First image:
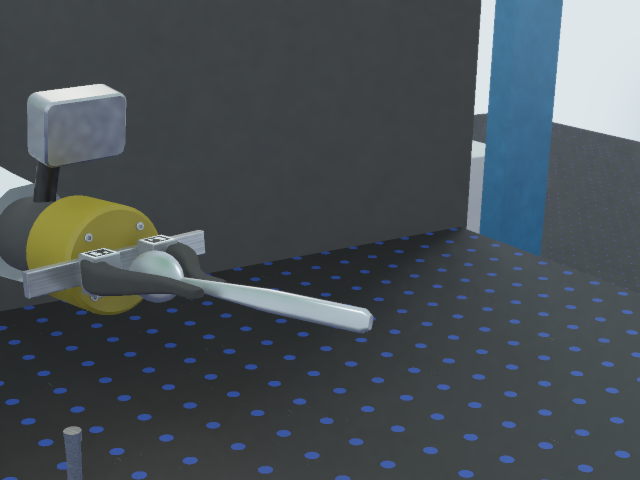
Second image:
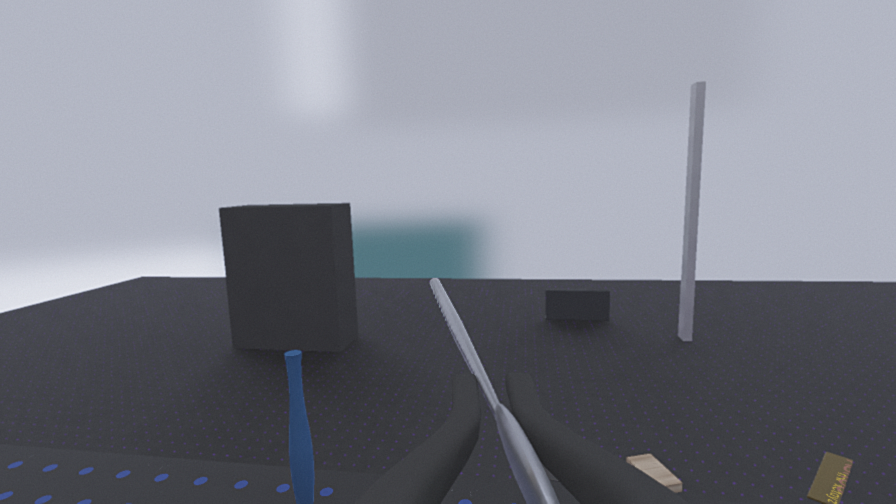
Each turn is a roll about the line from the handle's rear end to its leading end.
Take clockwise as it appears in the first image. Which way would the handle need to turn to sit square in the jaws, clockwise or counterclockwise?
Counterclockwise
